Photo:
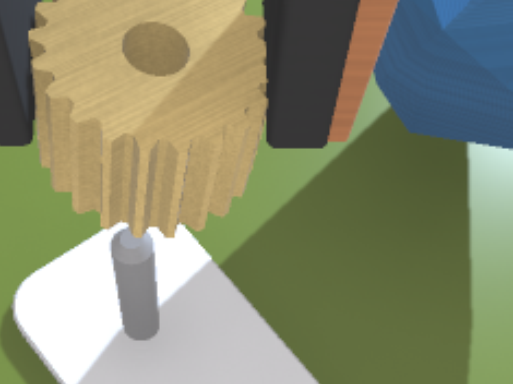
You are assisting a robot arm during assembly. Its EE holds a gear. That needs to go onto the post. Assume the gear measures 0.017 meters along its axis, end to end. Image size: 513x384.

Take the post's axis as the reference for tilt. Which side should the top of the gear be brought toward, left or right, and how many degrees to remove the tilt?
Left, 7.1°
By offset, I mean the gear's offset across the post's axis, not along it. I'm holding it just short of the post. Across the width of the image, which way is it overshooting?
To the right.
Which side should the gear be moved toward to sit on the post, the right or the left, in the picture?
left
